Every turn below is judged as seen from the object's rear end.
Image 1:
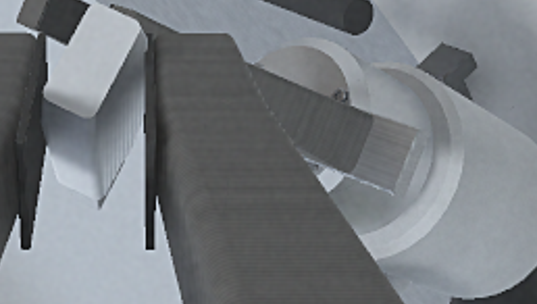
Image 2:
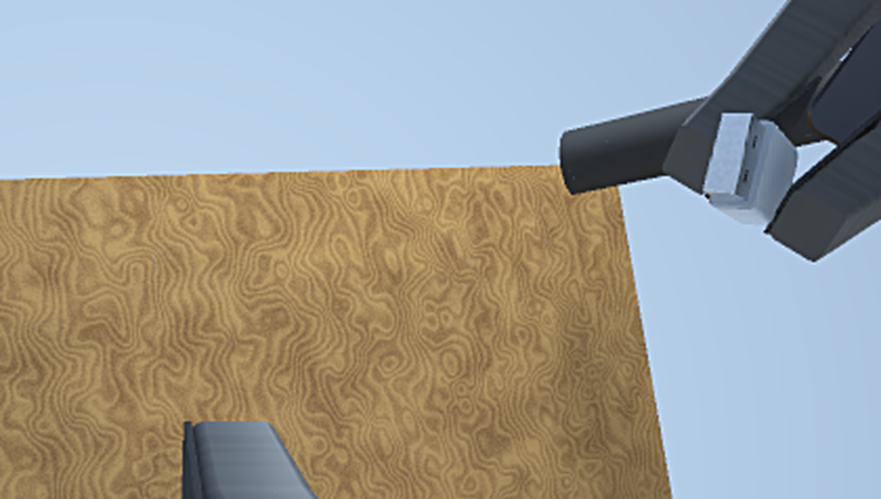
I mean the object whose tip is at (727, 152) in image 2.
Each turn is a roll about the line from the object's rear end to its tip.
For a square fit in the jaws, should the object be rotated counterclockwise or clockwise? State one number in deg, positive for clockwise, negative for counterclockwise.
-26
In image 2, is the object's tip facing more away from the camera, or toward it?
toward
